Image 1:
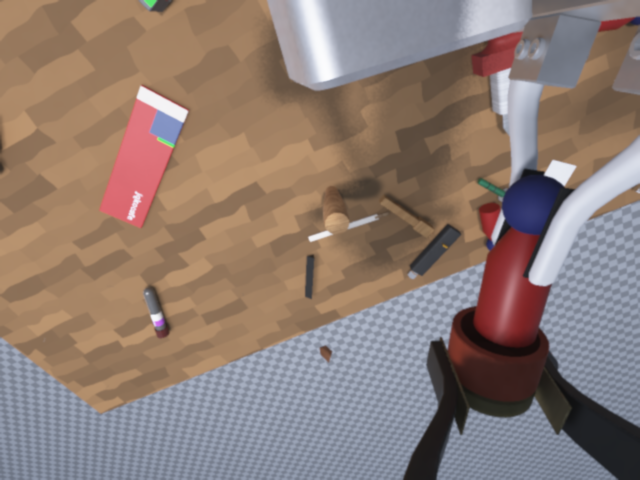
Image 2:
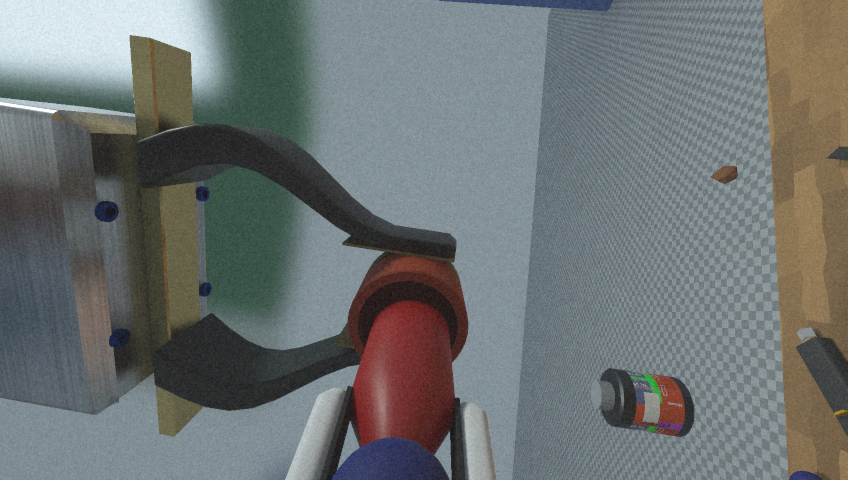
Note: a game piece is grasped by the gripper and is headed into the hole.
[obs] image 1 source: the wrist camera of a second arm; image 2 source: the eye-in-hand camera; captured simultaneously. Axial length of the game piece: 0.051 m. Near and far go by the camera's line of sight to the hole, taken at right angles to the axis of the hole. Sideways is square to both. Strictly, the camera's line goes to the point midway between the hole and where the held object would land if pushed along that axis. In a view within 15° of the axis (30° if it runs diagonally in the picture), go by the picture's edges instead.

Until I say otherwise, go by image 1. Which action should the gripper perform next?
It's lined up and straight, so push it straight in.
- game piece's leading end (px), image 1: [503, 328]
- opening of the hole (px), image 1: [499, 331]
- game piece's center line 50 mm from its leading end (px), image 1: [541, 181]
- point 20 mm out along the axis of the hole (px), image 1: [512, 278]
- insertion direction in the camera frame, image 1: [0.00, 0.91, 0.42]
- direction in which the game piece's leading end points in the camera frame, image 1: [0.00, 0.91, 0.42]
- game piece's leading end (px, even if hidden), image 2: [410, 335]
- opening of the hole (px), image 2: [407, 327]
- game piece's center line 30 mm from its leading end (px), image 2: [399, 432]
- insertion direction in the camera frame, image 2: [0.02, -0.26, 0.96]
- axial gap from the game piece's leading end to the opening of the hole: 0.2 mm
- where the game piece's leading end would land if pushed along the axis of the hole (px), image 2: [410, 334]
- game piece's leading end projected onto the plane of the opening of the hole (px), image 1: [503, 329]
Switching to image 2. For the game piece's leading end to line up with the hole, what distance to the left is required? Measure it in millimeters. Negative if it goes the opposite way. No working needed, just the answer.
0.8
